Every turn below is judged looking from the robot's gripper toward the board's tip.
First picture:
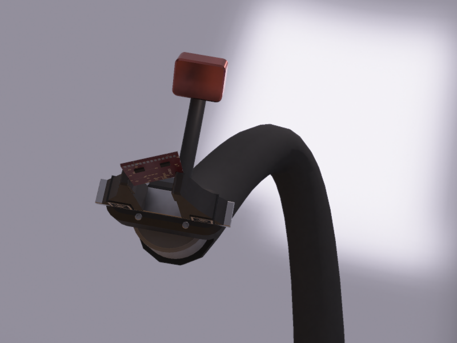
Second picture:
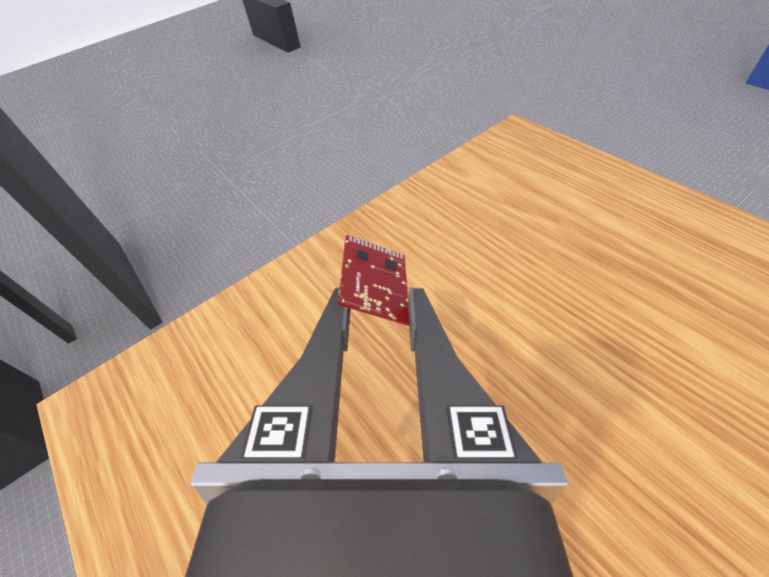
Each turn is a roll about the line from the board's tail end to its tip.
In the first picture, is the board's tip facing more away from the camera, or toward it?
toward
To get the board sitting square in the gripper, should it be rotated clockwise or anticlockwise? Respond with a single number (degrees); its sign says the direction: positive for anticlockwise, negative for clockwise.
23.1
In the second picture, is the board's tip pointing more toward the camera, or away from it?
away
